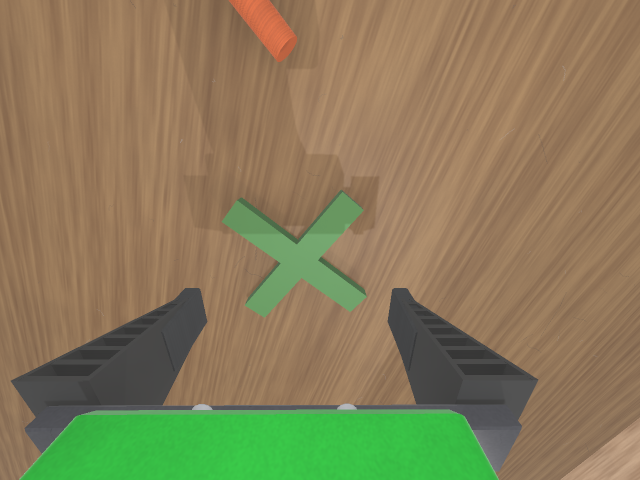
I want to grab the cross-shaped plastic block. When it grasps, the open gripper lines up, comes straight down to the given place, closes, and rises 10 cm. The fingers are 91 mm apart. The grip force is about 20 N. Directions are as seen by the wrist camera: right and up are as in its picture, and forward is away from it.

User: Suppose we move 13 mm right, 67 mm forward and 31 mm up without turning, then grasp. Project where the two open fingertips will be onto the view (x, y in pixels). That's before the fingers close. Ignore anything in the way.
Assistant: (264, 241) and (381, 242)

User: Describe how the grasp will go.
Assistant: A finger hits the cross-shaped plastic block on the way in.

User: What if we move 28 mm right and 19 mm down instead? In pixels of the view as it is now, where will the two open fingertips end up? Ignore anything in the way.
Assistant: (262, 345) and (446, 344)

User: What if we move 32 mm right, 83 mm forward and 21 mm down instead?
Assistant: (290, 302) and (397, 302)

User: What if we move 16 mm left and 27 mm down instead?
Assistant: (170, 361) and (356, 360)

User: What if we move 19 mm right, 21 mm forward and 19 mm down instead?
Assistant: (255, 328) and (411, 328)

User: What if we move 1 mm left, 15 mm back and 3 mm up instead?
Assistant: (184, 308) and (396, 308)

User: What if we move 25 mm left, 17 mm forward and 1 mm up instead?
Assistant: (175, 295) and (336, 296)

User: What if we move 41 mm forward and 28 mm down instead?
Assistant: (235, 330) and (371, 330)

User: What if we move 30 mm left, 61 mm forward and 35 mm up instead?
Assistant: (204, 235) and (325, 236)
